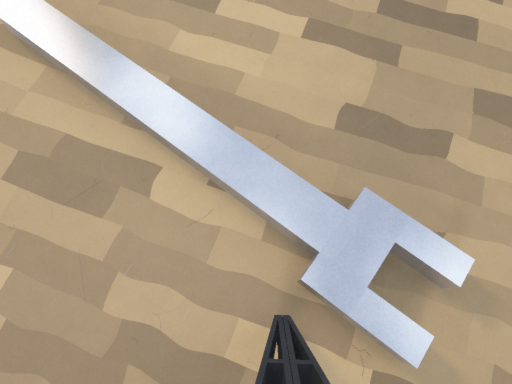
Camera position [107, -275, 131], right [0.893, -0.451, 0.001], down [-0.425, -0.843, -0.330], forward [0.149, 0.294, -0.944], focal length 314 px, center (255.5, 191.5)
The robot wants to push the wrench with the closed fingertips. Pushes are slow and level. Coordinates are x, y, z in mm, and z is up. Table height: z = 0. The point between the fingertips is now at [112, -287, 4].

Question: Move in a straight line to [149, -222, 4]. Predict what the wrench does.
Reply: It slides, and turns counterclockwise by about 15° (seen from above).

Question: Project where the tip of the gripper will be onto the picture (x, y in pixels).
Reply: [284, 145]

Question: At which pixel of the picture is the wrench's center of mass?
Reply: [208, 146]

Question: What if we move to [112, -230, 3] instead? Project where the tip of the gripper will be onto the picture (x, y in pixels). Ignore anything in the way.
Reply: [218, 196]
